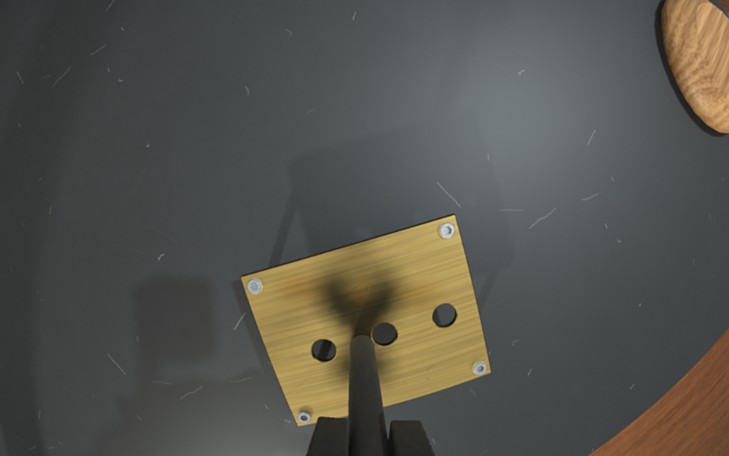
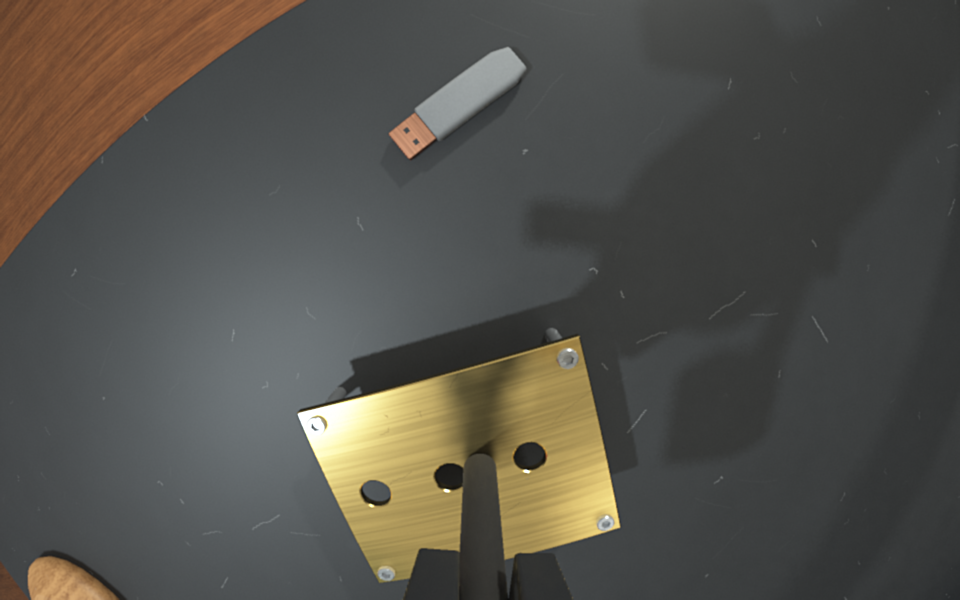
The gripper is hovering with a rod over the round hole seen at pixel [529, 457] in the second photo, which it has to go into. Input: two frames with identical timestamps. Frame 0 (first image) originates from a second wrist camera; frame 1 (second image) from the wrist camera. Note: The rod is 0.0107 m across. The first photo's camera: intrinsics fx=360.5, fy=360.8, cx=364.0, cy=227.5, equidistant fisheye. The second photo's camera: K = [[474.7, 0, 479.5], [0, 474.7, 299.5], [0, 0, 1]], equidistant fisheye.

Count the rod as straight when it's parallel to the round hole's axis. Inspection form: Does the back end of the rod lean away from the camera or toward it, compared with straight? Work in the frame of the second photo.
The back end leans 2.6° toward the camera.
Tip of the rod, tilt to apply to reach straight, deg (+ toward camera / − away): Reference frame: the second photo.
2.6°
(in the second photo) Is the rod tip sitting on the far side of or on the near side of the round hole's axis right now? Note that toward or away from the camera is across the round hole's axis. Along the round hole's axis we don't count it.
Far side
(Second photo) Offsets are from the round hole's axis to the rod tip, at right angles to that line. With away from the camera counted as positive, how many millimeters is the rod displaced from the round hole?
1 mm
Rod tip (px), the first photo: (361, 346)
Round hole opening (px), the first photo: (323, 351)
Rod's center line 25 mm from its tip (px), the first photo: (363, 374)
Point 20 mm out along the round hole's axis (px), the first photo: (319, 370)
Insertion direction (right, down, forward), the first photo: [-0.02, -0.06, 1.00]
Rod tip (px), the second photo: (479, 468)
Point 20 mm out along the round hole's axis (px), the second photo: (537, 489)
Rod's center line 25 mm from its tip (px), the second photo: (480, 508)
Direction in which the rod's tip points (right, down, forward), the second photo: [-0.01, -0.13, 0.99]
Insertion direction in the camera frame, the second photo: [-0.02, -0.17, 0.99]
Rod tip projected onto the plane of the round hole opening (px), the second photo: (479, 465)
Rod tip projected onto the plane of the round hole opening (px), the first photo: (361, 345)
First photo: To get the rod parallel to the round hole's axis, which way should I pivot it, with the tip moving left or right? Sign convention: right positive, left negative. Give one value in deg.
+0.6
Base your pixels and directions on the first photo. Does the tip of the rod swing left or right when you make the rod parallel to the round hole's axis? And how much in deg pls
0.6° right
